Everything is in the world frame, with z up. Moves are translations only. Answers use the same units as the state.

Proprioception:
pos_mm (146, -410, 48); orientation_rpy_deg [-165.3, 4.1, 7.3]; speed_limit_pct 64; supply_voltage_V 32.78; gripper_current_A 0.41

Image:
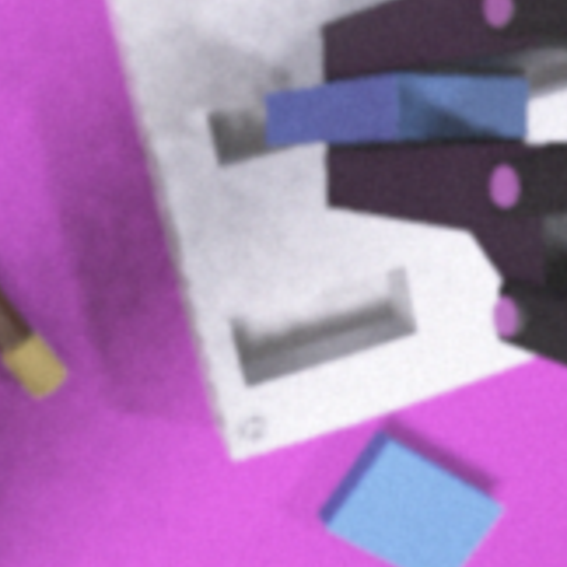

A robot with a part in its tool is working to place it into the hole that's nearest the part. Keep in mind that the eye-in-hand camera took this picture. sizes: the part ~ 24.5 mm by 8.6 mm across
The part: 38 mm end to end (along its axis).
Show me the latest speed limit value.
64%
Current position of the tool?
(146, -410, 48)
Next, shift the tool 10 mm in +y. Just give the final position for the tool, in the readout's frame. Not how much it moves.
(146, -400, 48)
